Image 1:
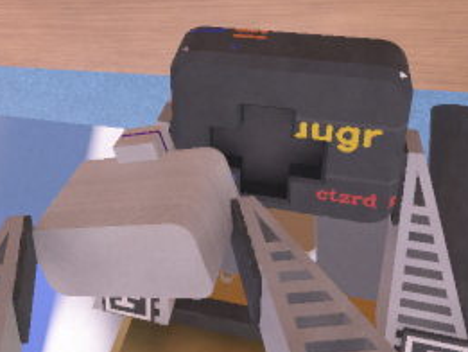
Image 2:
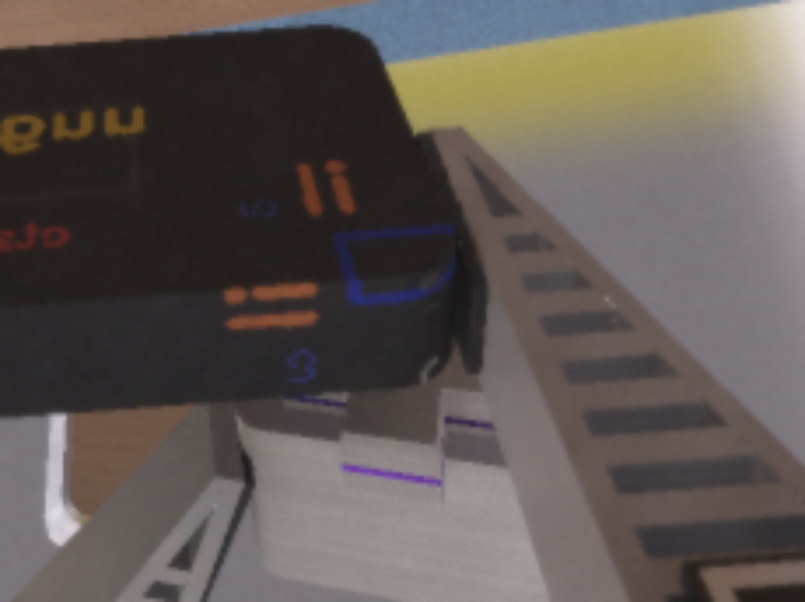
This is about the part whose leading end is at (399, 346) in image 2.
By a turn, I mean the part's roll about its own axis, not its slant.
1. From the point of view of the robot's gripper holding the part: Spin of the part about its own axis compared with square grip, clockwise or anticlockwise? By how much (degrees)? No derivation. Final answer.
anticlockwise, 19°

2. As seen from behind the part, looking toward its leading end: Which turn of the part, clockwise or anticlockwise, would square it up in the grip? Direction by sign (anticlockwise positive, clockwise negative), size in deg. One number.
-19

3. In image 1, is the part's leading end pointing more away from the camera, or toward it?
away

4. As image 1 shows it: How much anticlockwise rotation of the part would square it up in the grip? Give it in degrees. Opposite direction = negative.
-19

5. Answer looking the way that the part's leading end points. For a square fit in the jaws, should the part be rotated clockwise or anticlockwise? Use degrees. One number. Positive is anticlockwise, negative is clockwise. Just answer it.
-19
